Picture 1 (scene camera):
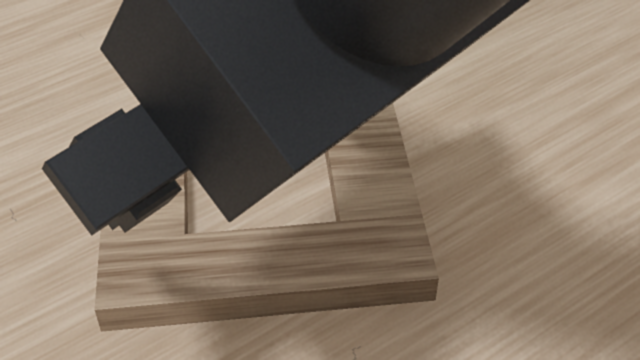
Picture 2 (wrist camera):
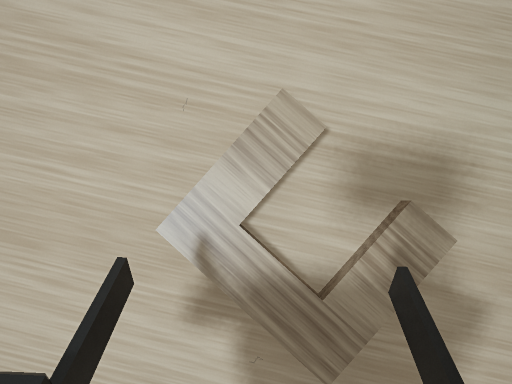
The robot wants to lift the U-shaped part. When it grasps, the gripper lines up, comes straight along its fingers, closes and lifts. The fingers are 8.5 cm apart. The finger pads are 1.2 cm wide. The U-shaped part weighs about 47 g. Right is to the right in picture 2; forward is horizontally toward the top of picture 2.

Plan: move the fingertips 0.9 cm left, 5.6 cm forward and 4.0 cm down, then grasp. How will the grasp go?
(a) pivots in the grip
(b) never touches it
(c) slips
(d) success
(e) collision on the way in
b

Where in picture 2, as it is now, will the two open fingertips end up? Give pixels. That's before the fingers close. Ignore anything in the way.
(148, 128) and (334, 133)

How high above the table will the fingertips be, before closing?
1.9 cm
